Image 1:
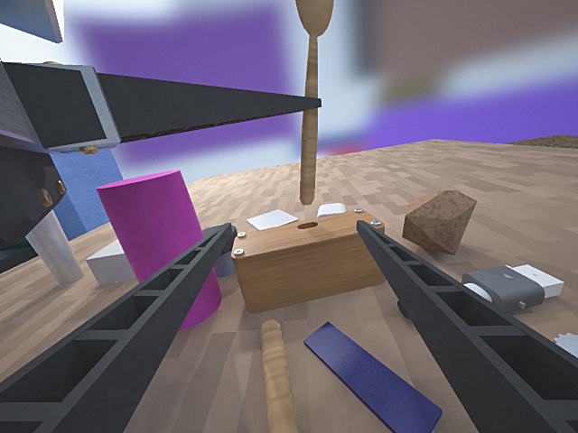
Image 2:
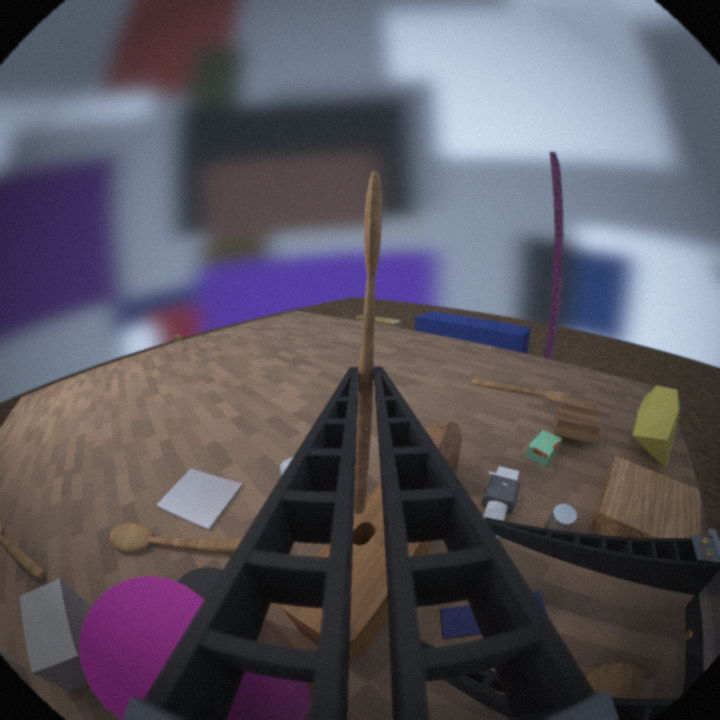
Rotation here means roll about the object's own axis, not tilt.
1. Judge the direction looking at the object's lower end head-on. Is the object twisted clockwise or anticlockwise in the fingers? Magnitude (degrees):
Anticlockwise, 6°
